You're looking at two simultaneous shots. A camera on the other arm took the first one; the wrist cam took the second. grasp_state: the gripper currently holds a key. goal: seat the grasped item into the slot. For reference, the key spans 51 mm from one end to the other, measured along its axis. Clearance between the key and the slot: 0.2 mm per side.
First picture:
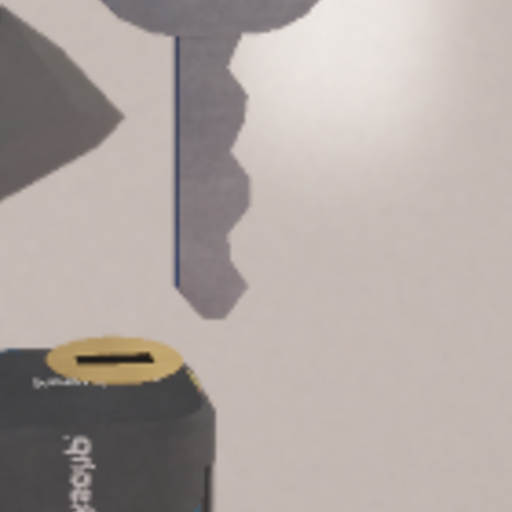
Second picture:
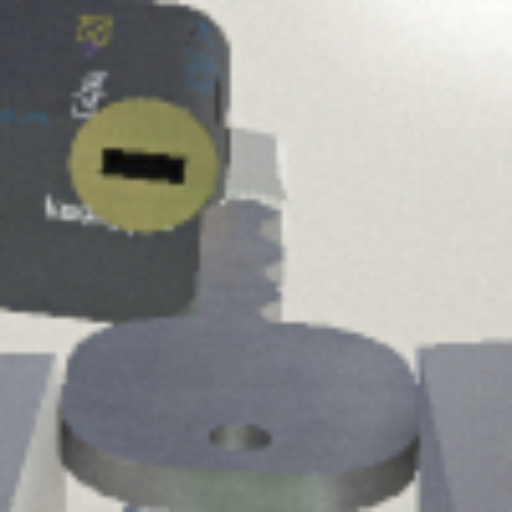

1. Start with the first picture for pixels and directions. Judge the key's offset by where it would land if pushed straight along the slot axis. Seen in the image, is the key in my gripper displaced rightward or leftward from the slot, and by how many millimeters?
Rightward, 8.9 mm
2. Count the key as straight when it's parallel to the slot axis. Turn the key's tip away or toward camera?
away
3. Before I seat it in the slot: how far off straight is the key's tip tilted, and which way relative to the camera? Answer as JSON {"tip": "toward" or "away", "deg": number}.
{"tip": "toward", "deg": 3}
